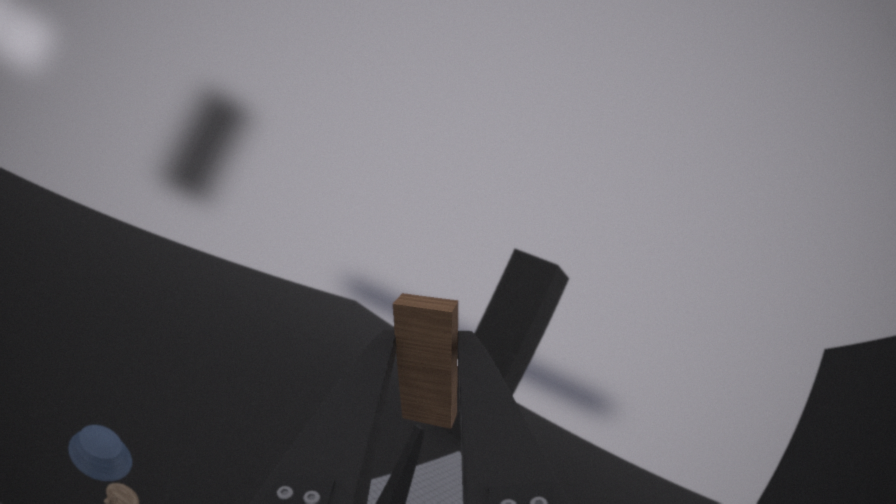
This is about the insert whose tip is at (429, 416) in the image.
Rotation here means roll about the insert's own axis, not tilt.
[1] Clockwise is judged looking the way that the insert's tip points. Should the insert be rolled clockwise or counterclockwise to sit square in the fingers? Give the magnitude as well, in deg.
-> 16 degrees counterclockwise
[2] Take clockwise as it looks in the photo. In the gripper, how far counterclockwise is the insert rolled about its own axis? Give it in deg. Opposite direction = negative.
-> -16
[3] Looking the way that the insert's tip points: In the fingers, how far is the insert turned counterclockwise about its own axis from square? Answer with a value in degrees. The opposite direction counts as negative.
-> -16
